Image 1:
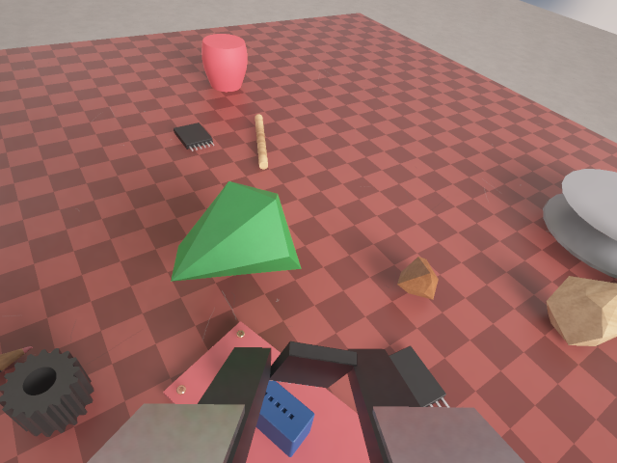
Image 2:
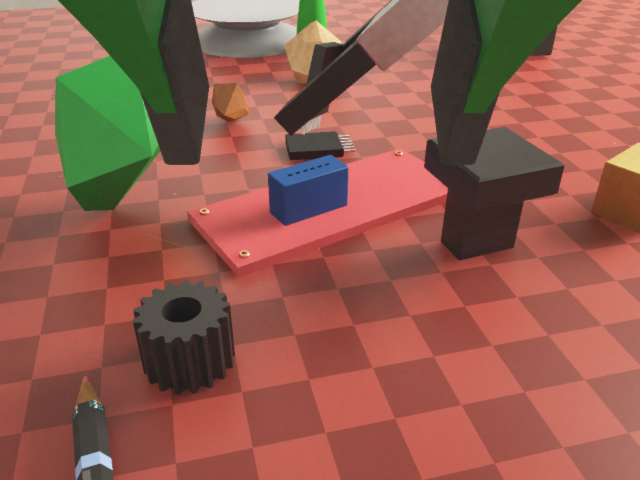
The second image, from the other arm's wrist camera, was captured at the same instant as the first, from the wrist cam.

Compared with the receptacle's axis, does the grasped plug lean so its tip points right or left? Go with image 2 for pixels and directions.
Left
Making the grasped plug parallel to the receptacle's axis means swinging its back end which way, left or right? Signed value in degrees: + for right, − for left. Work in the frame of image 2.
-13
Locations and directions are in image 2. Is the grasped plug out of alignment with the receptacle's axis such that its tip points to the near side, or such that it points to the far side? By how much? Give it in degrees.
Near side, 8°
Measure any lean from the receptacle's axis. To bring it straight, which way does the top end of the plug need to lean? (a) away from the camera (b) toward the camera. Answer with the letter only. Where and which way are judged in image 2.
b
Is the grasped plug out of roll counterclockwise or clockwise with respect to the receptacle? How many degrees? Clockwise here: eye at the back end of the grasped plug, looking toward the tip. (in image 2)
Counterclockwise, 37°
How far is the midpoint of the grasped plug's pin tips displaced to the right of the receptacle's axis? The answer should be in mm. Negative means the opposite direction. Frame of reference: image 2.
0.9
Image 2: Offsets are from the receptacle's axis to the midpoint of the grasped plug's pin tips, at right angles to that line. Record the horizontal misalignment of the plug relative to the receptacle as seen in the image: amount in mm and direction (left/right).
0.9 mm right
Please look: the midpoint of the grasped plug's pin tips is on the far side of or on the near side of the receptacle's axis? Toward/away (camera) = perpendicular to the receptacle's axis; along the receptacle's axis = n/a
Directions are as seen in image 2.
Far side
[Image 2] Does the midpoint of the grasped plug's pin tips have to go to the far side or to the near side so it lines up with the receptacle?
Near side
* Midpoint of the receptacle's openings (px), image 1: (274, 401)
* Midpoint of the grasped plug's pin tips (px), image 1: (293, 382)
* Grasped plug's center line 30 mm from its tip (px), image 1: (320, 357)
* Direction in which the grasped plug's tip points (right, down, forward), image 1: [-0.31, 0.56, 0.77]
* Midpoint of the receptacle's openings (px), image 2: (308, 169)
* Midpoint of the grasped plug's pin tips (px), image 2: (310, 130)
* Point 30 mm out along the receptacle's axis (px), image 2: (308, 98)
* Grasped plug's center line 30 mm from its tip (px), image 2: (327, 54)
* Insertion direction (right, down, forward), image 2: [0.00, 0.83, 0.55]
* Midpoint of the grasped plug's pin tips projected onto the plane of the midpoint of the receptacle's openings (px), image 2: (310, 161)
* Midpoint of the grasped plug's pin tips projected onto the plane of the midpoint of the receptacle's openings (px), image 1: (291, 398)
